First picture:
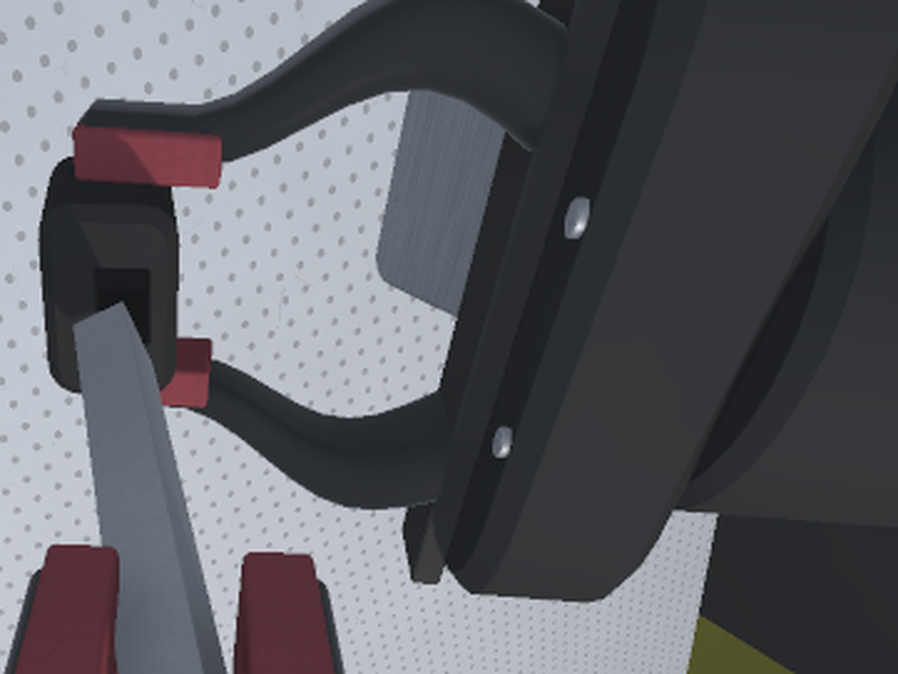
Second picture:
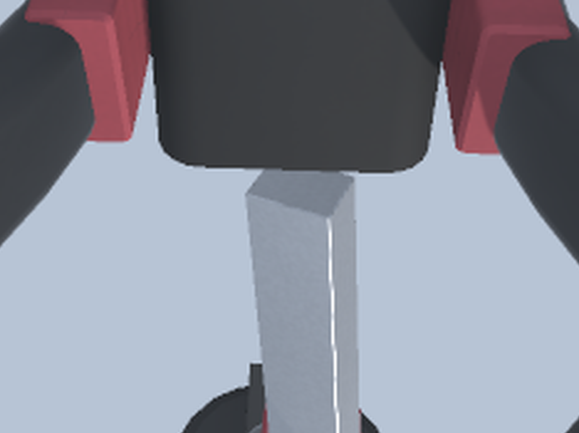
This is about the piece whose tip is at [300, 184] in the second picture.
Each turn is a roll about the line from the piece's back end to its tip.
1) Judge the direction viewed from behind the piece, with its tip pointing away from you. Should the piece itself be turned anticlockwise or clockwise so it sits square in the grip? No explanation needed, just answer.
Clockwise

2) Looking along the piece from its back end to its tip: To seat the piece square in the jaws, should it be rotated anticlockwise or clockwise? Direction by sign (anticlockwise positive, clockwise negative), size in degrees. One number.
-24

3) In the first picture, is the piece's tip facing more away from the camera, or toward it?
Away
